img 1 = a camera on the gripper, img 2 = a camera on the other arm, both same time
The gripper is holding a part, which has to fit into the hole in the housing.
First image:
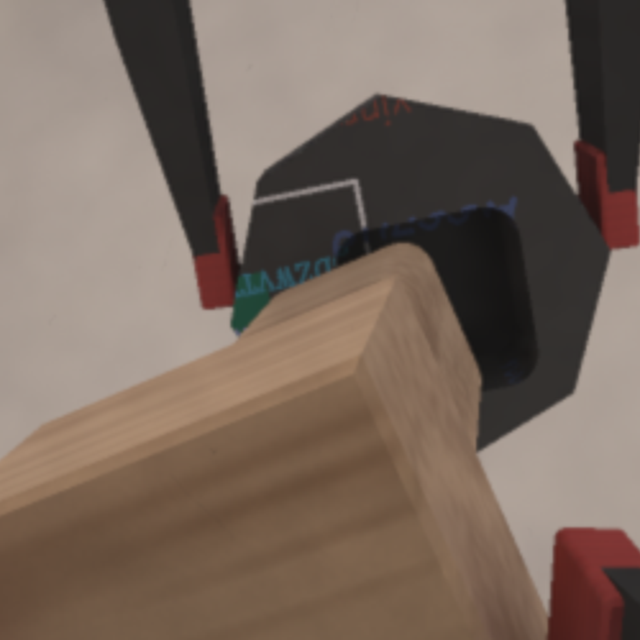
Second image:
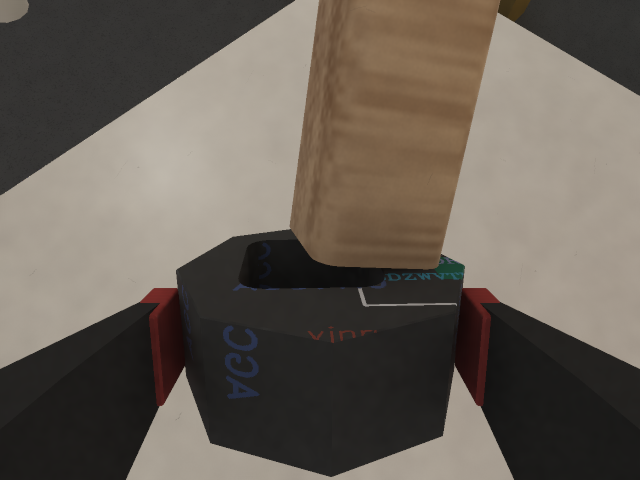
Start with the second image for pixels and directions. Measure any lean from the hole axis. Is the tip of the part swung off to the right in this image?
No.

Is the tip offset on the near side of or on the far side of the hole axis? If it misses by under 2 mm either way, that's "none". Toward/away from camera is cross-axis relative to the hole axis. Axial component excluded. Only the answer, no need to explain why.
Far side

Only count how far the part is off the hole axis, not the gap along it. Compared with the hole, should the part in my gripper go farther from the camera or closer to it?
It should go closer to the camera.

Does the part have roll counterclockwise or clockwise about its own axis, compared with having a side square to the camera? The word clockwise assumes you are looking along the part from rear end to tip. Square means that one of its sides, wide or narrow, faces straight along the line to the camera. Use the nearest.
Counterclockwise

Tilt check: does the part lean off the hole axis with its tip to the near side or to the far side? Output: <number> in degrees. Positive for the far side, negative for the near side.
-1

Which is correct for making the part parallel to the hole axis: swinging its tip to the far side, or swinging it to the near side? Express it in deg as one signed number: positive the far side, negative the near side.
1

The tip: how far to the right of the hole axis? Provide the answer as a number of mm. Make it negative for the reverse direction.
12.0

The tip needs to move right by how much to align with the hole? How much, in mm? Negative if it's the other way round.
-12.0

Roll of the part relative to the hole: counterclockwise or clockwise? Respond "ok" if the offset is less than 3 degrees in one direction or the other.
Counterclockwise
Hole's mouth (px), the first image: (437, 309)
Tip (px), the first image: (372, 350)
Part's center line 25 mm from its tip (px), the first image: (355, 388)
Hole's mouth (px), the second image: (310, 260)
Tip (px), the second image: (359, 243)
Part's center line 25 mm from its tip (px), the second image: (378, 142)
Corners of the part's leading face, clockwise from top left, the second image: (285, 221), (391, 227), (447, 270), (316, 265)
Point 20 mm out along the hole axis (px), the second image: (310, 178)
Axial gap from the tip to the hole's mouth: 2.6 mm
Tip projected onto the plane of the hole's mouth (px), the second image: (359, 253)
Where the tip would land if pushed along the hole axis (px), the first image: (371, 347)

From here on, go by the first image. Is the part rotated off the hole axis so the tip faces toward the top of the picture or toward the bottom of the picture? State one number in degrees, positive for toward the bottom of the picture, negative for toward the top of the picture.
-2

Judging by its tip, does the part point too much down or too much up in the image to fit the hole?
up

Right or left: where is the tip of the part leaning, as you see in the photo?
right

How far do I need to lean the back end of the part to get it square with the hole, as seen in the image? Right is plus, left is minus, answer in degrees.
8°
